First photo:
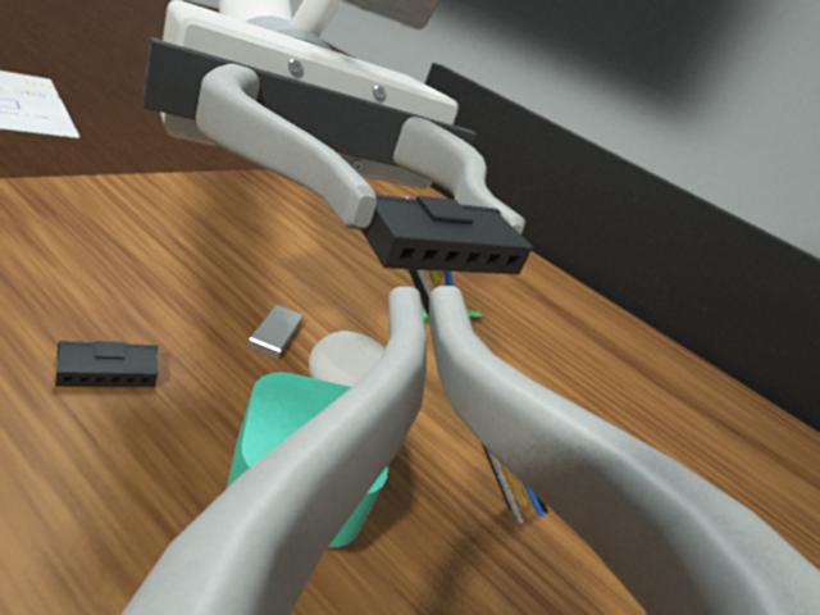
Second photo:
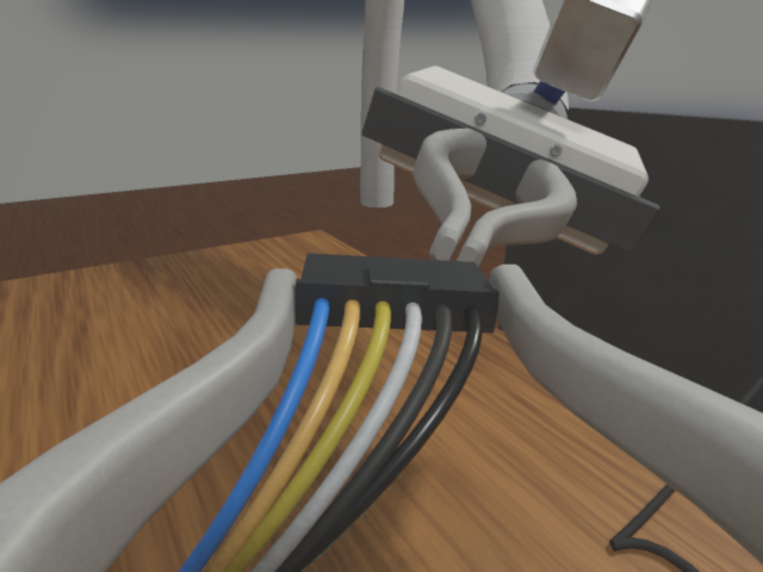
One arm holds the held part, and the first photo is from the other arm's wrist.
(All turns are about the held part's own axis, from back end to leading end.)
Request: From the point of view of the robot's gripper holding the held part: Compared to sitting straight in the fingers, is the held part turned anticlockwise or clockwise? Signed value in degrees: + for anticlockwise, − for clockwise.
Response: -4
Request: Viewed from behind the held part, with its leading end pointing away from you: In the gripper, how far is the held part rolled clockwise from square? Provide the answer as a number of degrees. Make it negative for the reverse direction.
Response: +4
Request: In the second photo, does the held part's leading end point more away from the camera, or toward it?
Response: away
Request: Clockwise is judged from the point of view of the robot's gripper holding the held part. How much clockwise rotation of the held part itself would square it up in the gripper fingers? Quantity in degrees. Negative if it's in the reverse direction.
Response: -4
